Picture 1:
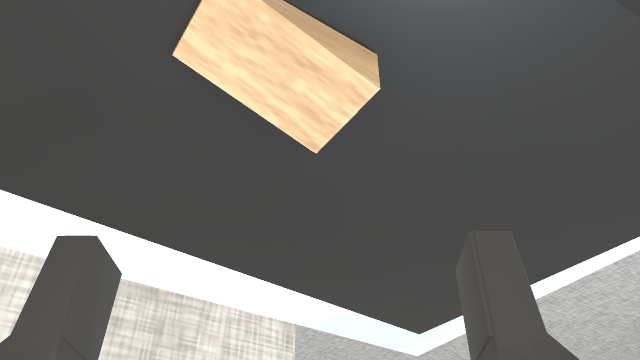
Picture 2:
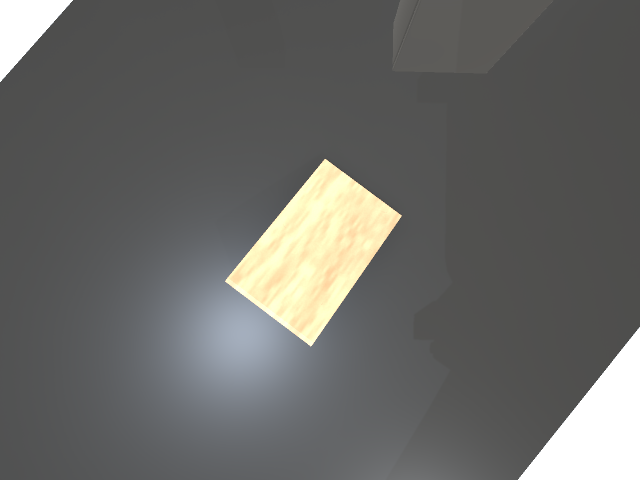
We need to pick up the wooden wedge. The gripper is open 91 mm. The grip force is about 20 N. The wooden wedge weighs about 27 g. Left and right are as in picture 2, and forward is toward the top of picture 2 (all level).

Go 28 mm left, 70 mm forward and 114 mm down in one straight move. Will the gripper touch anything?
Yes
